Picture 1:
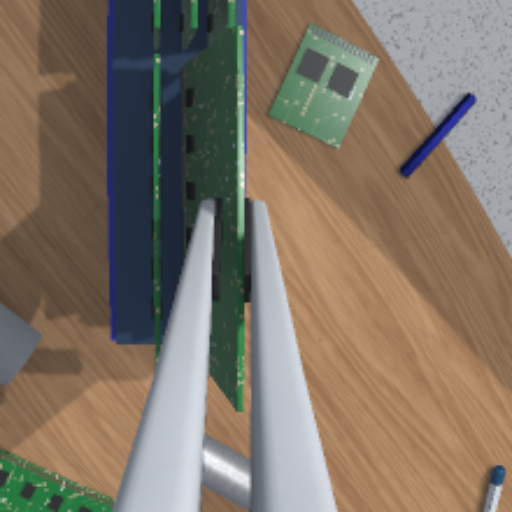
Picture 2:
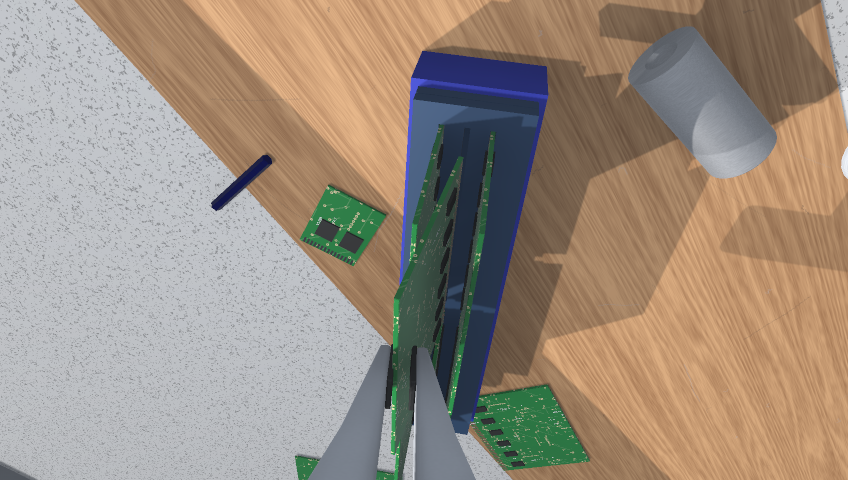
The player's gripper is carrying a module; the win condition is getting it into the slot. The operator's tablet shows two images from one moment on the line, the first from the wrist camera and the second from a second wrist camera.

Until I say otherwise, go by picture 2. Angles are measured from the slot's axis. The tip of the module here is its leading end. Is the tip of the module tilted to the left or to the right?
The tip is tilted to the right.

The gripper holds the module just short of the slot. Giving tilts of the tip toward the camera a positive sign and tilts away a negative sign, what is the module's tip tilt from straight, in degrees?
+5°

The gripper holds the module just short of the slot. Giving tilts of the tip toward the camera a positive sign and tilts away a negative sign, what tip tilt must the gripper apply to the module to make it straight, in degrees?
-5°

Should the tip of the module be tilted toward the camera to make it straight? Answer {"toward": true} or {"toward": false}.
{"toward": false}
